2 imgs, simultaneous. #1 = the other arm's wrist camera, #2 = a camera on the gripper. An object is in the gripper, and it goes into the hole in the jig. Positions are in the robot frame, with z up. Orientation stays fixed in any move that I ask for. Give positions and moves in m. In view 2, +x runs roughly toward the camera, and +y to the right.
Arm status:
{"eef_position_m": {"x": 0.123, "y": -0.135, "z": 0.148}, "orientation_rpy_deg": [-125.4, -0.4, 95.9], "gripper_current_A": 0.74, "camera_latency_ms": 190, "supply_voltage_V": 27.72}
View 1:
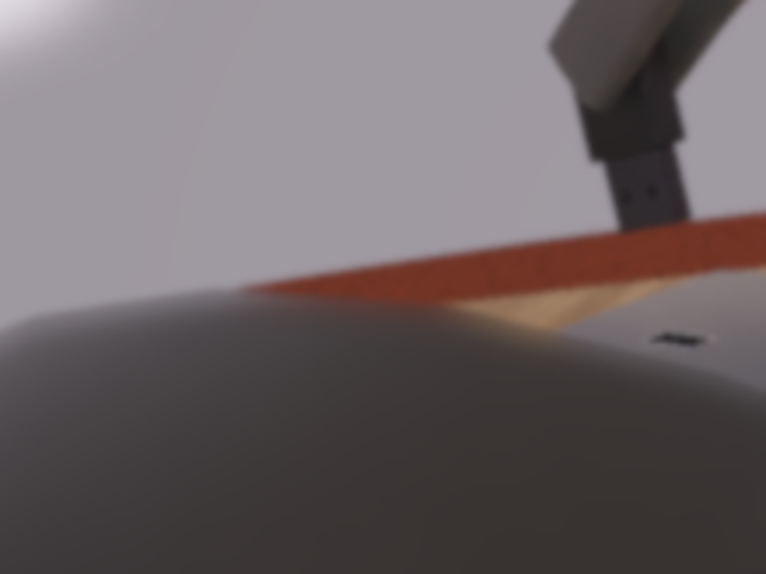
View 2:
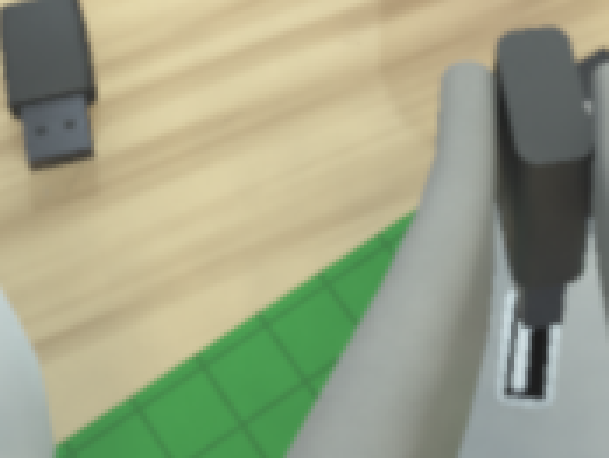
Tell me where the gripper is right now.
{"x": 0.123, "y": -0.135, "z": 0.148}
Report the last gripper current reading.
0.74 A
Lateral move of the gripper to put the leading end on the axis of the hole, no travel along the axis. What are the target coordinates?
{"x": 0.123, "y": -0.135, "z": 0.148}
